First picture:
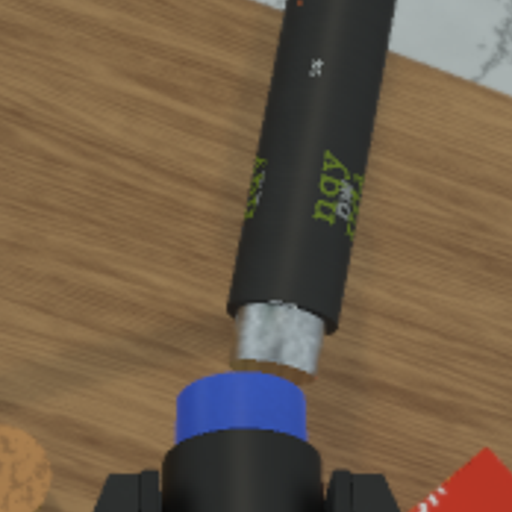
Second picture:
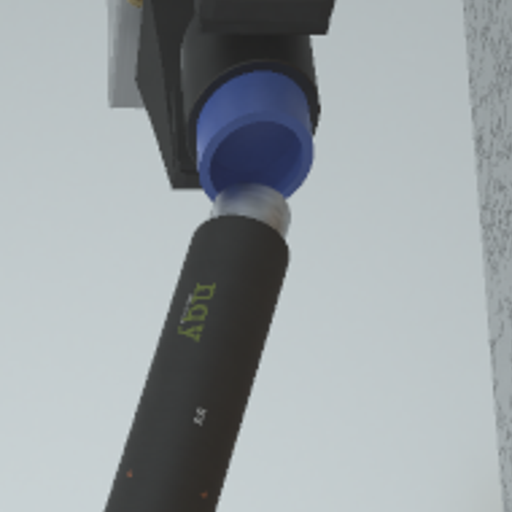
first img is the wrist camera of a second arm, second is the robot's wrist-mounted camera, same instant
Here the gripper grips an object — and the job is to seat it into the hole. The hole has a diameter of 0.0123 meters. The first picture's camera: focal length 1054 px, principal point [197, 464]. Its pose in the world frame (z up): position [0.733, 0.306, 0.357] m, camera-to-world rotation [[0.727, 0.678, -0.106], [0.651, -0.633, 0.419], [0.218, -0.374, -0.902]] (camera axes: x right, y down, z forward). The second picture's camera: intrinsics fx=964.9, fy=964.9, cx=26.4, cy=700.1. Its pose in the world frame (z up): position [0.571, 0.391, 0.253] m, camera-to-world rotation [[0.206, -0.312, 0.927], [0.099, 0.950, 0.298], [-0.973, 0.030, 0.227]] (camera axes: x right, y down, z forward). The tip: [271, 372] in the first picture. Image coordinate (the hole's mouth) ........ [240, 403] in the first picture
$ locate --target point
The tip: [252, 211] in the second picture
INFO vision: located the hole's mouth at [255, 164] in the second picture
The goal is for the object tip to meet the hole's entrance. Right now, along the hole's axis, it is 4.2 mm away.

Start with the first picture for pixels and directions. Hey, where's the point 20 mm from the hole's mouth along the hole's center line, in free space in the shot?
[237, 261]

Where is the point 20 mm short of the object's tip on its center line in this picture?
[301, 213]

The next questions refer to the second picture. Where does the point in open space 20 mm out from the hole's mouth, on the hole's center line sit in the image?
[267, 275]

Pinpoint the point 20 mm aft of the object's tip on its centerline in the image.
[213, 337]

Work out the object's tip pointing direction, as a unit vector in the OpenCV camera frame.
[0.30, -0.93, 0.20]

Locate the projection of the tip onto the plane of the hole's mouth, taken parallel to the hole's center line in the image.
[250, 189]

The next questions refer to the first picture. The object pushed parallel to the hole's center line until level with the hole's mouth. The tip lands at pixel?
[272, 403]

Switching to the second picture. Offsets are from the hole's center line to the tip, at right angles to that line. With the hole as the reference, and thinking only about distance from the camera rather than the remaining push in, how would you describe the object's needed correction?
Closer to the camera

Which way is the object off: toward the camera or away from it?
Away from the camera, 3.6 mm.

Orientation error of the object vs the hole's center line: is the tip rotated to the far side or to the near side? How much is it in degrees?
6° to the near side
